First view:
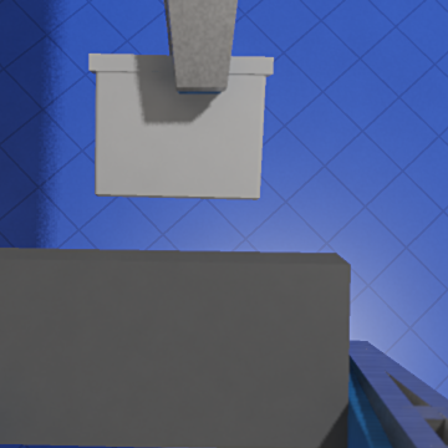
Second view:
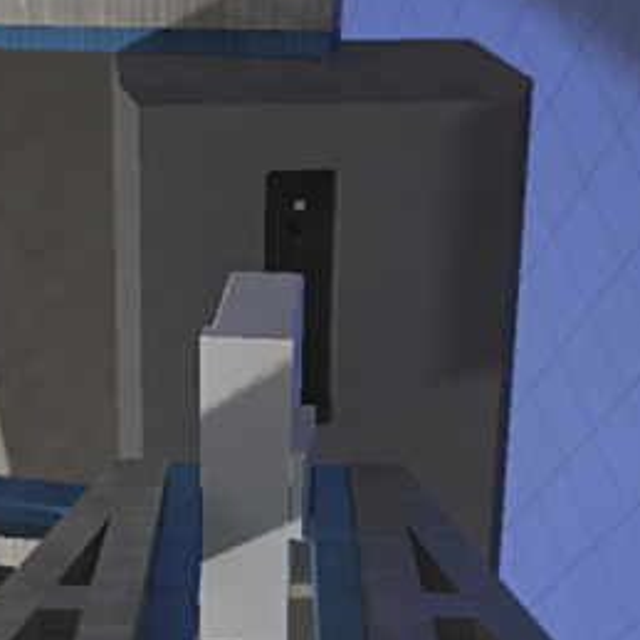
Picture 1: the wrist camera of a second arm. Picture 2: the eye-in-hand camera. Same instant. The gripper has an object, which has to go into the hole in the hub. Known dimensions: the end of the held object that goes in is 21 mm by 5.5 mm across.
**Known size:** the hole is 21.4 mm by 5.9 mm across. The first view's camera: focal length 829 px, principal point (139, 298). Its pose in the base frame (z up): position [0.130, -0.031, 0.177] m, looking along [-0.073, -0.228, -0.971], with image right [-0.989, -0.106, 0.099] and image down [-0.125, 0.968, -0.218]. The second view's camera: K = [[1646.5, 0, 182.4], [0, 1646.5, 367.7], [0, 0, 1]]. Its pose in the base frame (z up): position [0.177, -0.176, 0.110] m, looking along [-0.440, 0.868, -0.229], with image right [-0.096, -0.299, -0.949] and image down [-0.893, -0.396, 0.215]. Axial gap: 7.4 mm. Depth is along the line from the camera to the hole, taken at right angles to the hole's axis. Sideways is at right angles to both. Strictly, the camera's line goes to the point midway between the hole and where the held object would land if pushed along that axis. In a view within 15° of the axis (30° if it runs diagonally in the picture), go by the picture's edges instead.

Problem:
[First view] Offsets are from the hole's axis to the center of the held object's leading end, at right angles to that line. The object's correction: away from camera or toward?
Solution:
Away from the camera.

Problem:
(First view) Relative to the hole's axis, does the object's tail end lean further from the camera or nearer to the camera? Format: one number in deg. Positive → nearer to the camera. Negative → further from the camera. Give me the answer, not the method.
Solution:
+11

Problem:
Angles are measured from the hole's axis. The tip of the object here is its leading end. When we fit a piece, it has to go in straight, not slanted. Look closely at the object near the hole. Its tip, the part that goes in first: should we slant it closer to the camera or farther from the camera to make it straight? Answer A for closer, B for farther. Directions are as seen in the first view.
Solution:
A

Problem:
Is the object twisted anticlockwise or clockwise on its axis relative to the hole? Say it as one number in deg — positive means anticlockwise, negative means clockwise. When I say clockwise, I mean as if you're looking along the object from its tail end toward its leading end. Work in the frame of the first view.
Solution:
0

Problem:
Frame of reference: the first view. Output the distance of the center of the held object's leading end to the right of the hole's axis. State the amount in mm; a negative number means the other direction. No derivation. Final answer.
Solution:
+5.7

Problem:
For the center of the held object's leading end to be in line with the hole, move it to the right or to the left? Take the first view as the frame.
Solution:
left
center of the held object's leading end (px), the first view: (176, 196)
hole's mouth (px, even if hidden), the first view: (132, 254)
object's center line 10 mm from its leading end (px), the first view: (178, 117)
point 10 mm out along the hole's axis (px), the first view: (133, 180)
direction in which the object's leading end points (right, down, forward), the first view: [-0.02, 0.98, 0.19]
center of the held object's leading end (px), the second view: (264, 402)
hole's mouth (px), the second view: (300, 301)
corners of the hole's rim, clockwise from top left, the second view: (265, 170), (341, 169), (333, 425), (261, 426)
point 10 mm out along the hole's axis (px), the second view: (318, 341)
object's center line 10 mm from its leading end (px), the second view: (253, 453)
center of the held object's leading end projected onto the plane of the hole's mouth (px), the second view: (254, 370)
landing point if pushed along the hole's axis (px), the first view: (175, 254)

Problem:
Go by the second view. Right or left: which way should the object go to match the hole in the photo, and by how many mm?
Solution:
Right, 5.4 mm

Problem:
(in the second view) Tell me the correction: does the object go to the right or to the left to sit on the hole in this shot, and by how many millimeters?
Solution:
To the right, 5.4 millimeters

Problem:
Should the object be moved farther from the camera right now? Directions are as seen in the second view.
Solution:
No
